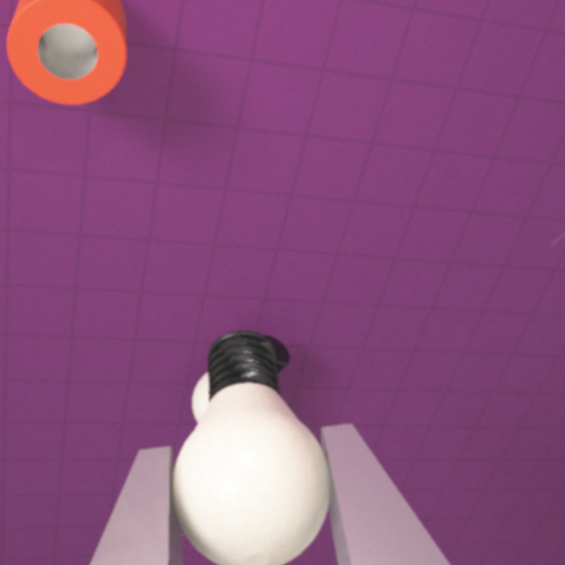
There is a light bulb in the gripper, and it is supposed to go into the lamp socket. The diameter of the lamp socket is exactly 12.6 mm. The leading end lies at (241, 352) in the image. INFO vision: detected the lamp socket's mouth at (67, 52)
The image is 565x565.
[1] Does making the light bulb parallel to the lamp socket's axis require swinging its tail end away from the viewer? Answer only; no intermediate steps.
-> no

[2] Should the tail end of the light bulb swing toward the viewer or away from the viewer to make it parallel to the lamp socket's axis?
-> toward

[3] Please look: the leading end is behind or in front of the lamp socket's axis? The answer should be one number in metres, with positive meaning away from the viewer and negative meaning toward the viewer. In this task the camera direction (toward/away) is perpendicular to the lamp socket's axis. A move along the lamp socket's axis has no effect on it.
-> 0.0303

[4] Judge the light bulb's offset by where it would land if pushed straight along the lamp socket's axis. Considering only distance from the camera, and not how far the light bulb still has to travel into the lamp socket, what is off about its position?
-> It is too far from the camera
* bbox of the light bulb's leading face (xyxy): [207, 329, 274, 374]
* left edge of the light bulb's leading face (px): (207, 353)
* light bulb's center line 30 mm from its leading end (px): (253, 510)
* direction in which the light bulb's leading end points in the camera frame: [-0.09, -0.61, 0.79]
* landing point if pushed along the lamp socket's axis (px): (207, 170)
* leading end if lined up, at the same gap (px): (41, 214)
